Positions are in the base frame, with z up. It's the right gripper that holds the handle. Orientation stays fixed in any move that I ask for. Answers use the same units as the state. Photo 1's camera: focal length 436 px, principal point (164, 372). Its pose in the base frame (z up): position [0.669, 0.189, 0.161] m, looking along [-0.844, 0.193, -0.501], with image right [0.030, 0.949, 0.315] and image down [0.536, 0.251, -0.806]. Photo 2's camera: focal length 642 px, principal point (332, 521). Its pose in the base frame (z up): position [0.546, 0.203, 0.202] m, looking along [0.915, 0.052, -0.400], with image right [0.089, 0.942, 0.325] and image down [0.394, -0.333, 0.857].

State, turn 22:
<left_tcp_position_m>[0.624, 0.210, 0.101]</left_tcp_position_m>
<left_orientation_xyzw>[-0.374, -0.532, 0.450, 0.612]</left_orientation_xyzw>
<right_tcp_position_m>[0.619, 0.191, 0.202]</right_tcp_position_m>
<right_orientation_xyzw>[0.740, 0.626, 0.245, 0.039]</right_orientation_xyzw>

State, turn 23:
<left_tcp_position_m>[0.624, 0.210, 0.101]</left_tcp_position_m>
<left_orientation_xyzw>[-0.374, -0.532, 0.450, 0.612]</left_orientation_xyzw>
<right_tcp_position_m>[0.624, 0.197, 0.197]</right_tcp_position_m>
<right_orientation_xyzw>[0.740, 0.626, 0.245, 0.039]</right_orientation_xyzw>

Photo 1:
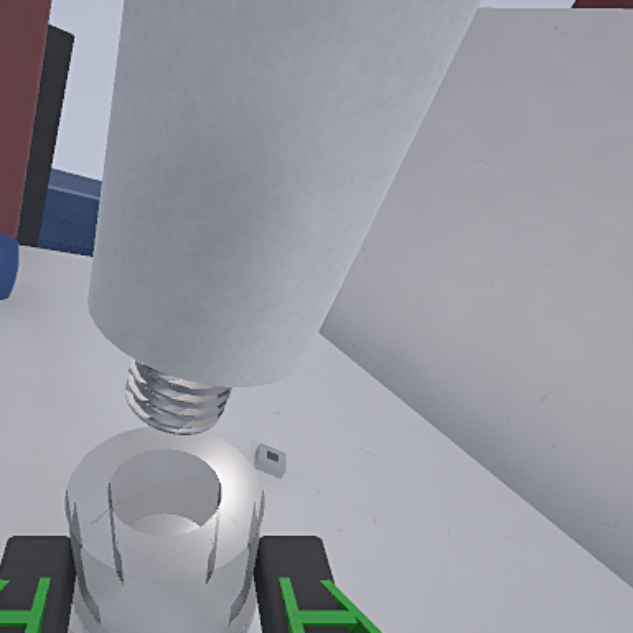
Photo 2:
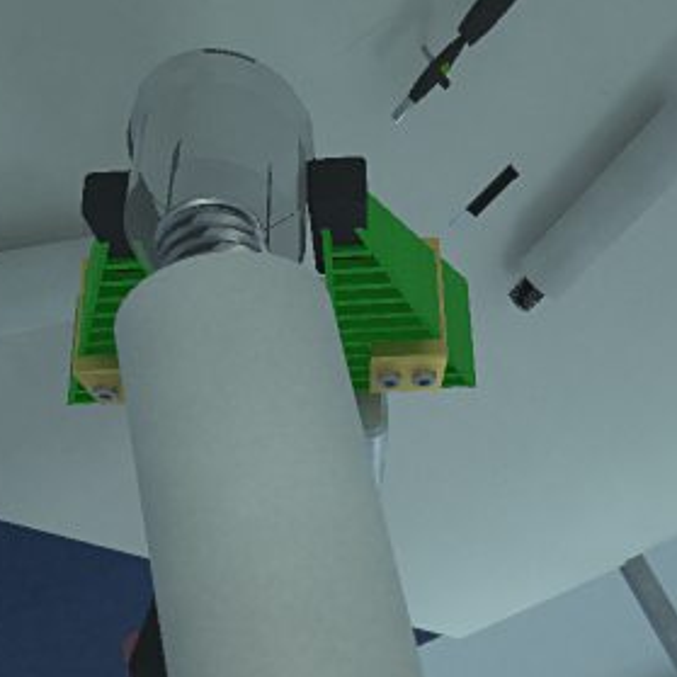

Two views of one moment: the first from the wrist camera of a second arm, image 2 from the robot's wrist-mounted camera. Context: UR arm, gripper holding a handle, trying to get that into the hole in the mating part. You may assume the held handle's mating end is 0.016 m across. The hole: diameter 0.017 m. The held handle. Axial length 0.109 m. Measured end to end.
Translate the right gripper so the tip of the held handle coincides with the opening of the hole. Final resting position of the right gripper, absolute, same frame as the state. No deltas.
[0.633, 0.198, 0.188]

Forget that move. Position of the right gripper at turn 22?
[0.619, 0.191, 0.202]
